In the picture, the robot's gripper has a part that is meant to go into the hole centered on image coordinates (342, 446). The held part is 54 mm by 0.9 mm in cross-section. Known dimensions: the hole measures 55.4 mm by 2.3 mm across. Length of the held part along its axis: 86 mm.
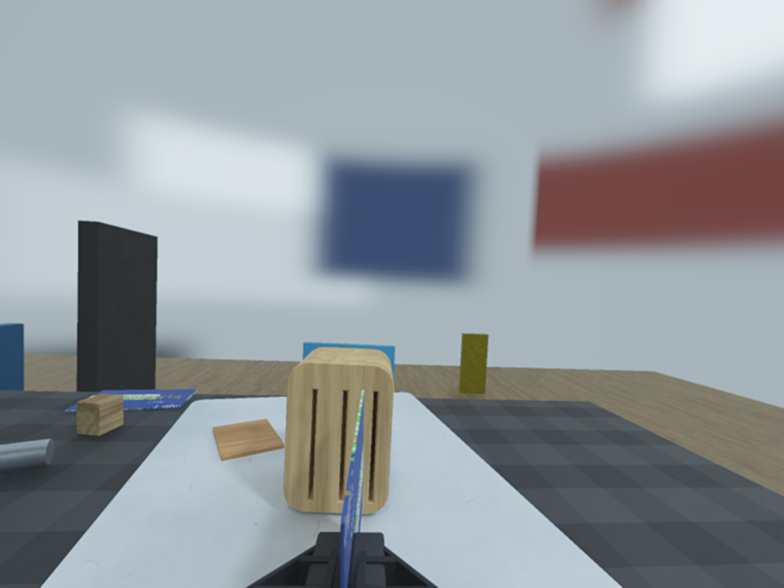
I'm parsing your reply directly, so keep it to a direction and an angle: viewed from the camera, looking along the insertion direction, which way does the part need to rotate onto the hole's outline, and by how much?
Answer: clockwise 2°

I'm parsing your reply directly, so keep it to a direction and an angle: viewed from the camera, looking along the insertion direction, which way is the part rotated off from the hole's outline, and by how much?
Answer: counterclockwise 2°

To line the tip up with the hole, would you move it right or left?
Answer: left

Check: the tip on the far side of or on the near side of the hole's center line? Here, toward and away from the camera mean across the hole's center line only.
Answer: near side

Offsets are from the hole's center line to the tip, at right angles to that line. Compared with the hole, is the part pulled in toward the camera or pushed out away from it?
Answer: Pulled in

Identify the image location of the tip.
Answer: [362, 449]

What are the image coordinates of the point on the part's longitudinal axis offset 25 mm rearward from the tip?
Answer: [358, 480]

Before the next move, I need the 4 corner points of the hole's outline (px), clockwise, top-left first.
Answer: [342, 391], [347, 391], [342, 501], [338, 501]

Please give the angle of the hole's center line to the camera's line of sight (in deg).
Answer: 26

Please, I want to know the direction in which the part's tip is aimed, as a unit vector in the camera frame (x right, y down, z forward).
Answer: [-0.01, -0.04, 1.00]

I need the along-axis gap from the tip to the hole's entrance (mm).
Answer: 14.2

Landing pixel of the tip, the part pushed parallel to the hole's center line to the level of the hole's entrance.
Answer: [363, 435]

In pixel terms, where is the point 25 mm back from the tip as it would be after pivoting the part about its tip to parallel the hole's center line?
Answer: [358, 480]
